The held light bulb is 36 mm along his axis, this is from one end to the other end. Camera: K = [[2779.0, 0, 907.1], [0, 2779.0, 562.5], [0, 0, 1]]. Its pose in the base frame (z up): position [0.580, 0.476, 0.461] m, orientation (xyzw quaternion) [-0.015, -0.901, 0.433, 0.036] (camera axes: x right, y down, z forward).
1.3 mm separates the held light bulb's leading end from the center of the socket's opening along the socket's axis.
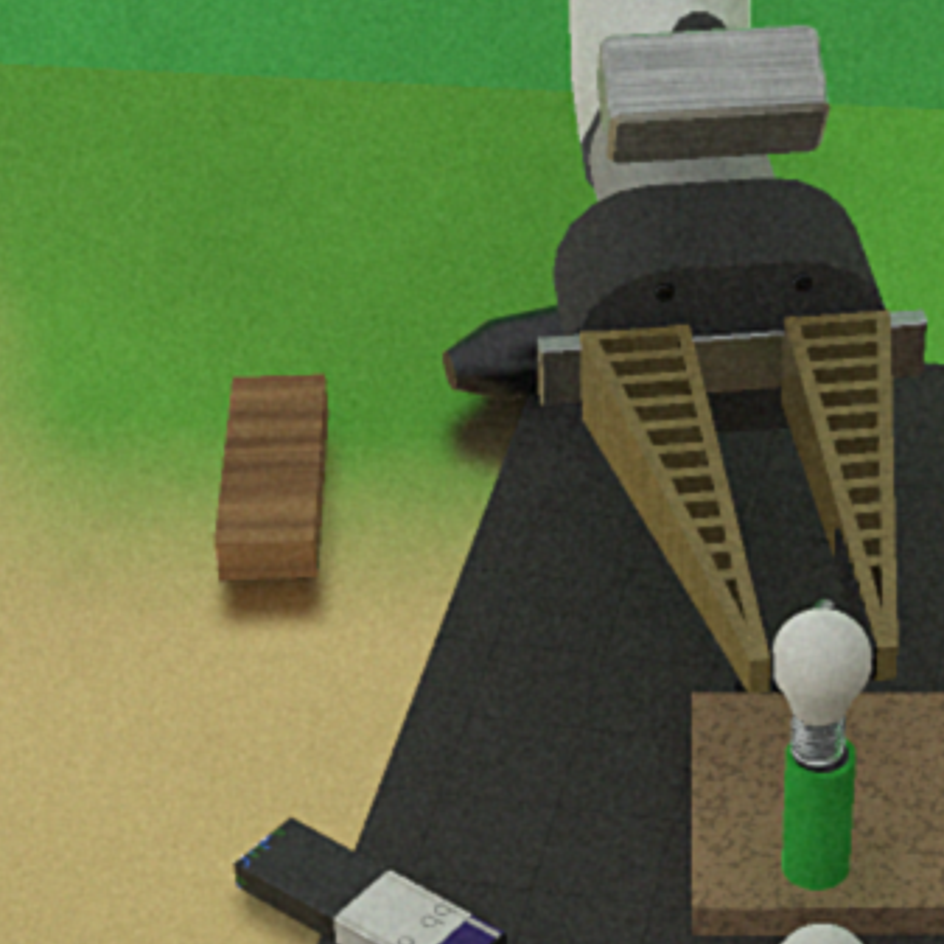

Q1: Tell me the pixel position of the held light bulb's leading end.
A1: (817, 749)
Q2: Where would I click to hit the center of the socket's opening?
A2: (821, 754)
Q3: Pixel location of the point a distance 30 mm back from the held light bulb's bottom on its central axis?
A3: (822, 643)
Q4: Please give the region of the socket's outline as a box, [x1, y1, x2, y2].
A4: [792, 735, 849, 773]
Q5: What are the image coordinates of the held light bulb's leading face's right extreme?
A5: (843, 750)
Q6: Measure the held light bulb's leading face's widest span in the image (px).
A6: 52 px
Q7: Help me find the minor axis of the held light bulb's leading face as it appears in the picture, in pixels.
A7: 34 px
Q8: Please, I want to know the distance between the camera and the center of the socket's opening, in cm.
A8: 61.7 cm
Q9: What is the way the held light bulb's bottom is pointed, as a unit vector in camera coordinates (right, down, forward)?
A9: [-0.06, 0.80, 0.59]
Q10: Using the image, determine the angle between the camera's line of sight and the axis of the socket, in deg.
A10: 47°
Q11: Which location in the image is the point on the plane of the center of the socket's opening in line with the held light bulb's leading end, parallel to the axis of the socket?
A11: (817, 754)
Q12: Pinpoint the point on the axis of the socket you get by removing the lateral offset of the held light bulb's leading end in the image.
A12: (821, 749)
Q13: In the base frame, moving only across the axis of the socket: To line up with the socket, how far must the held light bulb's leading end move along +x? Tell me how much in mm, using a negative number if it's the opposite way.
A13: -0.9
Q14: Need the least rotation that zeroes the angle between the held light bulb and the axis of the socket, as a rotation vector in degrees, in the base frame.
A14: [-2, 0, 0]
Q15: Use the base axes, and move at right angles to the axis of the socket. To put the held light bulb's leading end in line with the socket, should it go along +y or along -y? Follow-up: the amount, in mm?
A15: -y, 0.1 mm
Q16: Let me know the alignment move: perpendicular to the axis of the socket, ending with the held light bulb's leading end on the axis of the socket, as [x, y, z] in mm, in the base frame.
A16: [-0.9, -0.1, 0.0]
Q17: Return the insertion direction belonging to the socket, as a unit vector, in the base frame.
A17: [0.00, 0.00, -1.00]
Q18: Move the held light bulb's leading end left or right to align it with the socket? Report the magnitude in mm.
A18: right, 0.9 mm
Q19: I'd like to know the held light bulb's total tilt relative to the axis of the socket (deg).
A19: 2°
